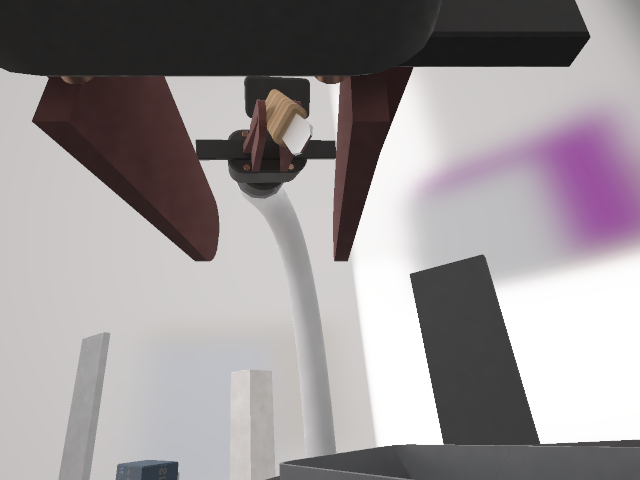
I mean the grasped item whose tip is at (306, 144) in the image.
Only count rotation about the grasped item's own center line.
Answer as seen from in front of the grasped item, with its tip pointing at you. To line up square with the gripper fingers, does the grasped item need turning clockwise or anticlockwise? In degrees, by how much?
30° anticlockwise
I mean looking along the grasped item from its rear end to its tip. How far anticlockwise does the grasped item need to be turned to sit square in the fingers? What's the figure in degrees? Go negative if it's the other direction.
-30
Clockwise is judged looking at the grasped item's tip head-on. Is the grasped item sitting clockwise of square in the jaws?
Yes
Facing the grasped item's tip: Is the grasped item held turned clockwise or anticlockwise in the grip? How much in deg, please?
30° clockwise
